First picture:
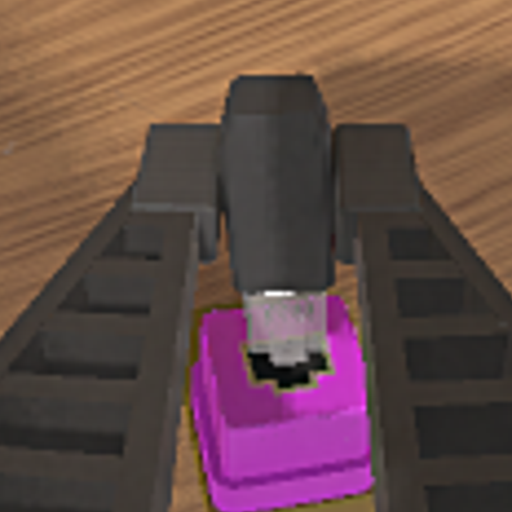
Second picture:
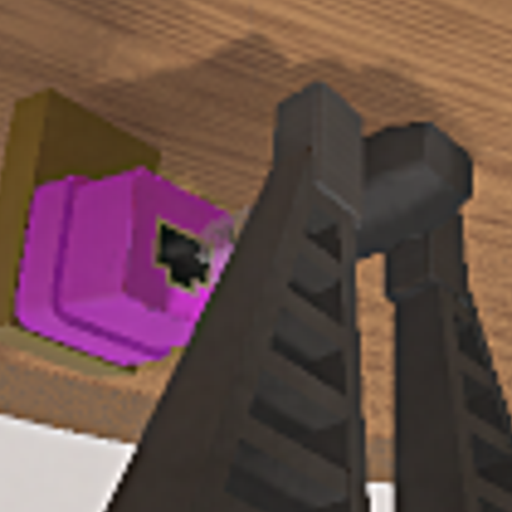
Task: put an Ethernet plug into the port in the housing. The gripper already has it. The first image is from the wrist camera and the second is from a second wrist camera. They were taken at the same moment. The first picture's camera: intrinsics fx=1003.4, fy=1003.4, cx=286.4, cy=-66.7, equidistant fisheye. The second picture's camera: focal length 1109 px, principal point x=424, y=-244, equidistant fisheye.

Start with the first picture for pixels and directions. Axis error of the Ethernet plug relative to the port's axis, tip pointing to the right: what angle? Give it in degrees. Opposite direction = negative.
6
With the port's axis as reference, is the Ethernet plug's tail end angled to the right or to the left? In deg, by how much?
6 degrees left
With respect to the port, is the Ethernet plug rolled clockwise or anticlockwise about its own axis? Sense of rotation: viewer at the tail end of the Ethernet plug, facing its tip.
Clockwise
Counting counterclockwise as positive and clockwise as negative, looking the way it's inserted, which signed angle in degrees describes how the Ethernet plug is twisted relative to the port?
-13°
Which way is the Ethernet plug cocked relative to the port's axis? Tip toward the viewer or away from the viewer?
Toward
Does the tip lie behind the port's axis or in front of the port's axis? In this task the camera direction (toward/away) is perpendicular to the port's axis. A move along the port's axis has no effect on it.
In front
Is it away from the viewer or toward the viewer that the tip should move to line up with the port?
Away
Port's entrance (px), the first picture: x=287, y=358
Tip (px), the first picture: x=289, y=337
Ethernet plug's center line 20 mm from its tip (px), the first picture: x=282, y=241
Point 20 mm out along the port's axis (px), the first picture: x=293, y=280
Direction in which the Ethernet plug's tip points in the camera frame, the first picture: [0.05, 0.91, 0.42]
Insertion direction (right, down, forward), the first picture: [-0.04, 0.87, 0.50]
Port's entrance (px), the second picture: x=184, y=254
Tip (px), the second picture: x=226, y=260
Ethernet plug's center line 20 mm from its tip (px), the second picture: x=317, y=220
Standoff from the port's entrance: 11.0 mm
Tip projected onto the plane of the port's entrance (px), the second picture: x=177, y=271
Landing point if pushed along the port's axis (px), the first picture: x=285, y=377
